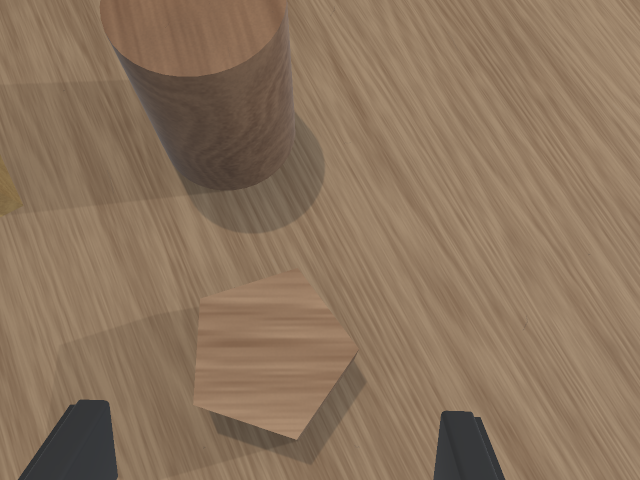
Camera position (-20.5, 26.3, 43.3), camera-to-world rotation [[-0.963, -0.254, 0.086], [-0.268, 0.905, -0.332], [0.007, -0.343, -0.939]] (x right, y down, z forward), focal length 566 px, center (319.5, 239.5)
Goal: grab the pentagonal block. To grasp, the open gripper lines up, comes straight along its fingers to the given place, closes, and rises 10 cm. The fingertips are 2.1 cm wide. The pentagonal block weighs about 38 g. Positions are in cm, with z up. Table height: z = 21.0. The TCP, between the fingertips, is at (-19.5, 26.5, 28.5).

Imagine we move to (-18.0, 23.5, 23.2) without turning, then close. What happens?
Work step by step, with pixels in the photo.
Open fingertips: (158, 340) and (381, 347)
Their height above the table: 2.2 cm
Way in: clear.
The fingers overlap it by 1.7 cm from their tips.
Width at the pads: 5.5 cm
Once gripped, the pads press on it head-on.
Weight: about 38 g
Center of mass: (272, 355)
The pads can hold that.
Answer: It's held firmly, and lifts cleanly.

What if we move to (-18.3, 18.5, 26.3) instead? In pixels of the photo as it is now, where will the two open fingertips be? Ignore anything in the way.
(198, 183) and (436, 190)

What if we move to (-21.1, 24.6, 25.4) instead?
(221, 390) and (480, 398)

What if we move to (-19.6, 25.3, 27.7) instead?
(146, 393) and (443, 402)

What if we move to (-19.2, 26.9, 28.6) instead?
(93, 451) and (419, 461)
